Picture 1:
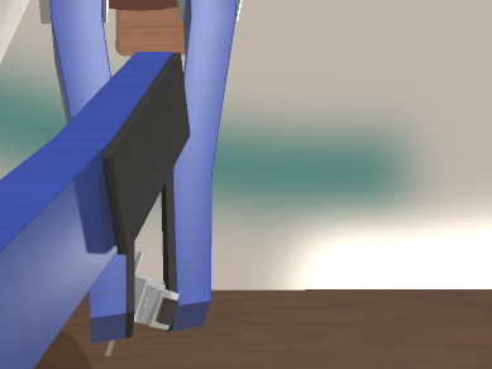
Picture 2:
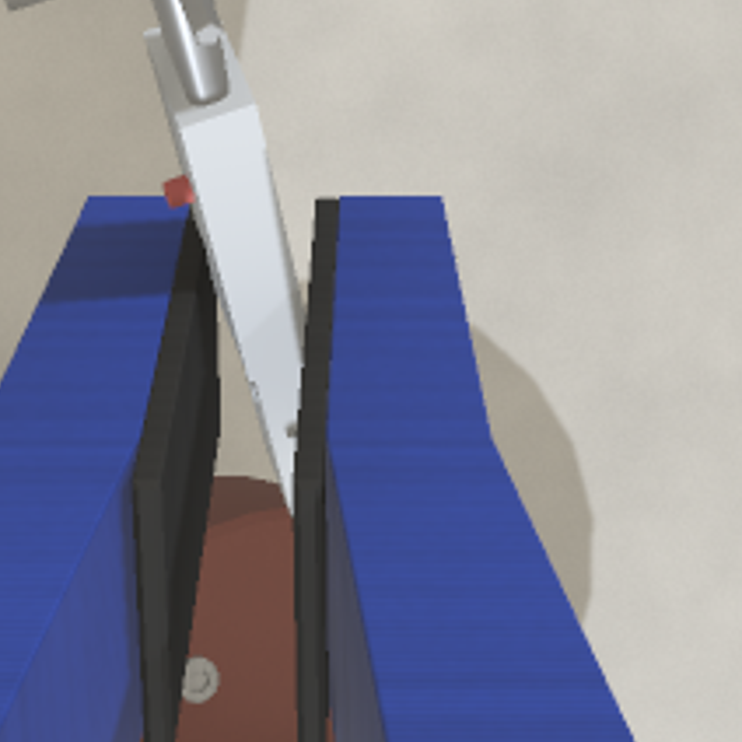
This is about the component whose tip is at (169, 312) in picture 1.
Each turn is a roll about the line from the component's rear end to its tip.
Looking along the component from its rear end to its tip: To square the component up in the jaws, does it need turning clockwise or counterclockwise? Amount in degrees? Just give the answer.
clockwise, 19°
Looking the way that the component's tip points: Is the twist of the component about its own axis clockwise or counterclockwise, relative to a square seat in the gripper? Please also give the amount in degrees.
counterclockwise, 19°
